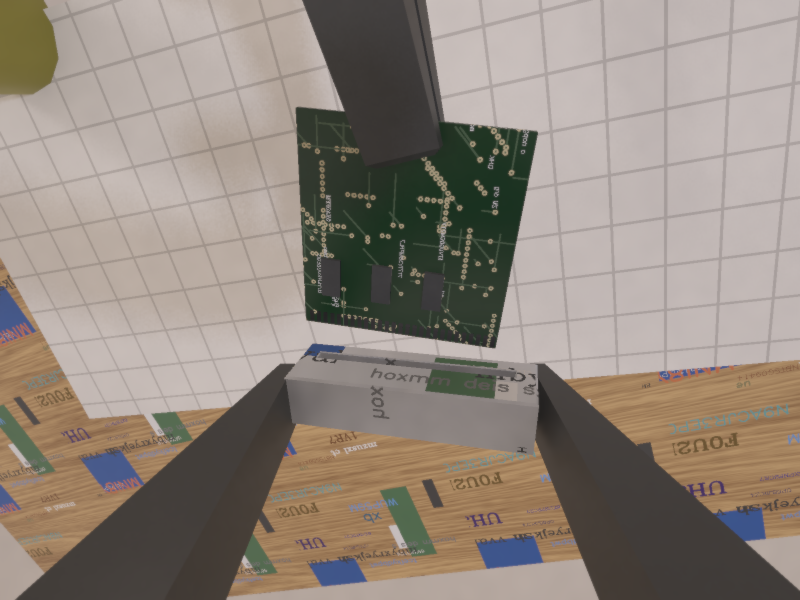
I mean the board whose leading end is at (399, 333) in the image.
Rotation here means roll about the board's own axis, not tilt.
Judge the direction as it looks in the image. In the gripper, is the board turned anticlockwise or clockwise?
anticlockwise
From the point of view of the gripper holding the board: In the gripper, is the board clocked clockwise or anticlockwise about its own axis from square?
anticlockwise
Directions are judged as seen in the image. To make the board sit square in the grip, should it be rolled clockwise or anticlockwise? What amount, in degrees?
clockwise, 4°
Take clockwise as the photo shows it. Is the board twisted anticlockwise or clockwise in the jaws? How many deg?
anticlockwise, 4°
